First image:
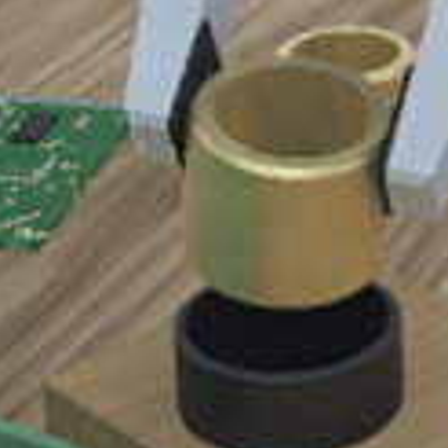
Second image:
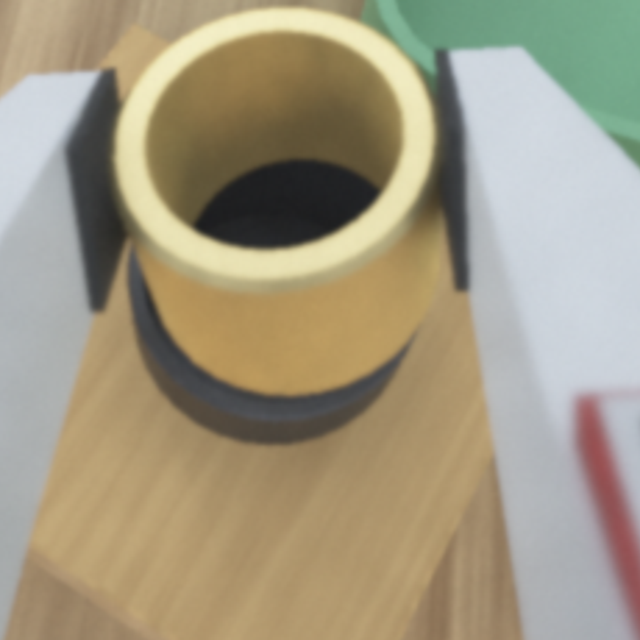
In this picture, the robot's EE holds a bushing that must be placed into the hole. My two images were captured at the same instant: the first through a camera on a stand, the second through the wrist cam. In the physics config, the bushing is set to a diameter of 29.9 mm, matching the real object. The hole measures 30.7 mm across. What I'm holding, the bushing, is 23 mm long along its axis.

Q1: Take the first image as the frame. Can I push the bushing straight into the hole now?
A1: No. Swing the bushing's tail end 5.7 degrees left and 10.0 degrees to the far side, pivoting on its lower end. Shift the bushing 2.8 mm to the near side. Then slide it straight in.
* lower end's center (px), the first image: x=283, y=242
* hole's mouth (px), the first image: x=287, y=318
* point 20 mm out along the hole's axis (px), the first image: x=281, y=194
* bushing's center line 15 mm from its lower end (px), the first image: x=289, y=158
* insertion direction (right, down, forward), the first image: [0.02, 0.96, 0.29]
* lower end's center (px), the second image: x=295, y=254
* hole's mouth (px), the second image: x=280, y=264
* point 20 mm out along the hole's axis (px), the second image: x=292, y=196
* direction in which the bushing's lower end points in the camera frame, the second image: [0.04, 0.61, 0.79]
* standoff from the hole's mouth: 10.9 mm
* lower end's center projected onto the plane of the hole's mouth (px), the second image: x=289, y=287
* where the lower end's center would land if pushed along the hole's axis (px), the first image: x=286, y=308
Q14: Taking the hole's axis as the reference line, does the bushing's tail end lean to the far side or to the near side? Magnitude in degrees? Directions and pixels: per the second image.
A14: 6.0 degrees to the far side
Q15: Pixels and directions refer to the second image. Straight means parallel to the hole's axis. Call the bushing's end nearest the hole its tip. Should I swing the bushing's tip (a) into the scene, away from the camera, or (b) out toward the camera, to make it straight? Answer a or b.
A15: a
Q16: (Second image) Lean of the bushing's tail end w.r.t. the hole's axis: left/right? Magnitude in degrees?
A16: 9.8 degrees left
